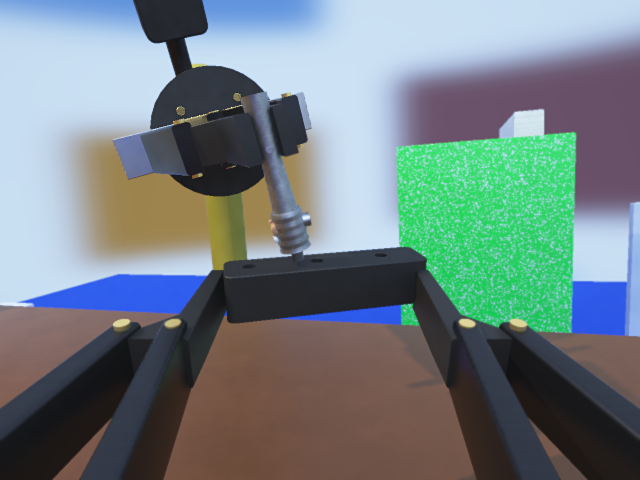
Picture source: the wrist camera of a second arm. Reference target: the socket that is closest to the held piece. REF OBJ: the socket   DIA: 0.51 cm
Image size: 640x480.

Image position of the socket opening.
(316, 260)
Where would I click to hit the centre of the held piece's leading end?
(298, 259)
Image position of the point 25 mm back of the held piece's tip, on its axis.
(282, 199)
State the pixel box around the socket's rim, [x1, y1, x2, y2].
[310, 258, 323, 262]
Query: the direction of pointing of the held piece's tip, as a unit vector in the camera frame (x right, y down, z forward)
[0.23, 0.91, 0.33]
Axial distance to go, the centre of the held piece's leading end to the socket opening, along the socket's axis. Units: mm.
1.8 mm
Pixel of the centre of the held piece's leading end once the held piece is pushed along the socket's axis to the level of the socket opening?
(299, 264)
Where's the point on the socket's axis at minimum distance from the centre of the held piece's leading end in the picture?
(316, 256)
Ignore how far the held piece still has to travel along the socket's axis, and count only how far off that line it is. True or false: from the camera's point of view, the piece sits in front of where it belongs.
True
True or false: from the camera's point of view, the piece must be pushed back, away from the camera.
True
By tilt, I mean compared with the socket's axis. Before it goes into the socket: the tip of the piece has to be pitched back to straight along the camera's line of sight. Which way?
Toward the lens
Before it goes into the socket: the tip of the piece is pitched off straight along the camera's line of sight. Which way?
Away from the lens
